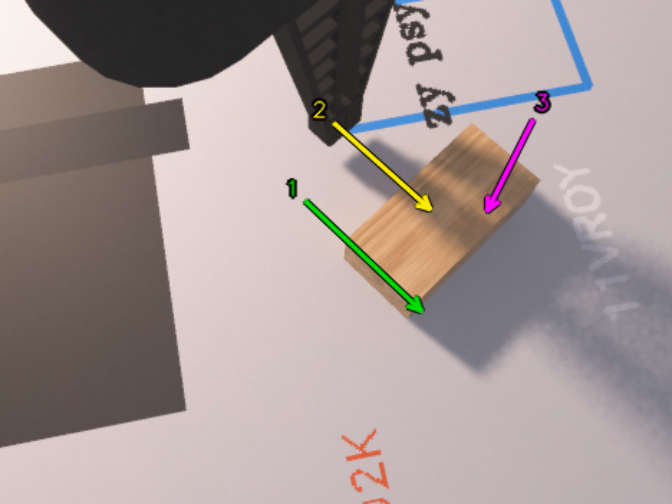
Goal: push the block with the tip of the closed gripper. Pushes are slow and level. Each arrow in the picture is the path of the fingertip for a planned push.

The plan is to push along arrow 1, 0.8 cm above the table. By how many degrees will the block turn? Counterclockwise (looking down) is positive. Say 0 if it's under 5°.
49
